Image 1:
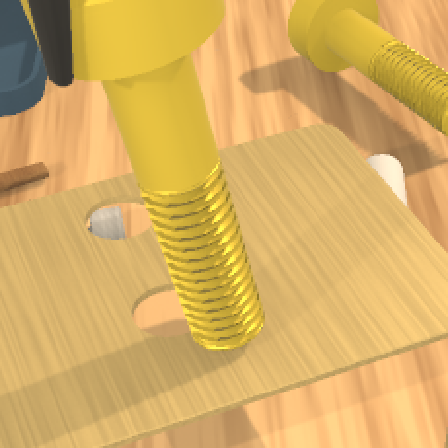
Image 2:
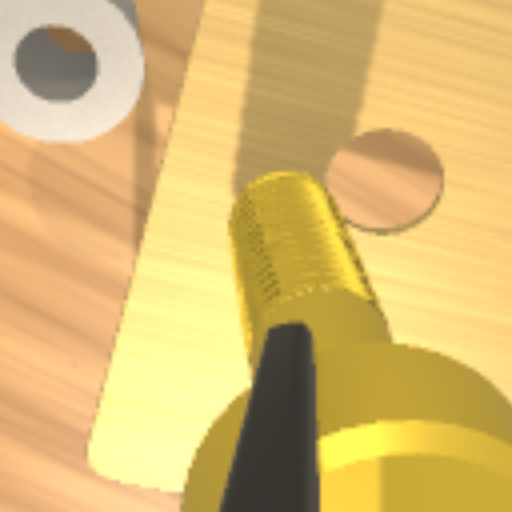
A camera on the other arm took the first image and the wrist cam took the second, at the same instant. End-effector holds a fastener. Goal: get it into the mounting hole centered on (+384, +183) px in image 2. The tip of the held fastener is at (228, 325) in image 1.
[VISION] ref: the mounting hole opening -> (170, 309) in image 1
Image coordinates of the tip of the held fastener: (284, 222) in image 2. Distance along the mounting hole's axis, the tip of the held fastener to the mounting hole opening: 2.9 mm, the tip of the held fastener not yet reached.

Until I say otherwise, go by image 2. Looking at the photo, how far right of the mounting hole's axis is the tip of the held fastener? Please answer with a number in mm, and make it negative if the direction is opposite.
-18.2
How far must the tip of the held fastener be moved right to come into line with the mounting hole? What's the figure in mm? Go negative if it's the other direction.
+18.2
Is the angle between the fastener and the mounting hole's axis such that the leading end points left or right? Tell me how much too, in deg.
left, 6°
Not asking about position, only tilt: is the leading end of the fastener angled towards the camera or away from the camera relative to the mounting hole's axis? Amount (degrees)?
away, 7°
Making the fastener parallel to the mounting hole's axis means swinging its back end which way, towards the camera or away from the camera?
away
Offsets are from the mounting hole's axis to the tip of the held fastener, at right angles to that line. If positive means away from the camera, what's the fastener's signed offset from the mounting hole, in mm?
+4.3 mm
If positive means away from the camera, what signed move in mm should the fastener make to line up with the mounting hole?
-4.3 mm
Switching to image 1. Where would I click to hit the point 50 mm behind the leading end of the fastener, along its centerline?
(177, 164)
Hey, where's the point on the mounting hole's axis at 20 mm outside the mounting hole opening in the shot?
(162, 250)
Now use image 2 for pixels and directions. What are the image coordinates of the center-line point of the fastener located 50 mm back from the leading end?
(321, 356)
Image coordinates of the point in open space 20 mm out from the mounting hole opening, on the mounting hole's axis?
(395, 239)
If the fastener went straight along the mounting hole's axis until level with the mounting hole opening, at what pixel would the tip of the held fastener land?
(284, 214)
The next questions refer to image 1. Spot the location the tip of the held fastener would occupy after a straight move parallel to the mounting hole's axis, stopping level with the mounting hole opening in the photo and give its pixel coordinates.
(229, 333)
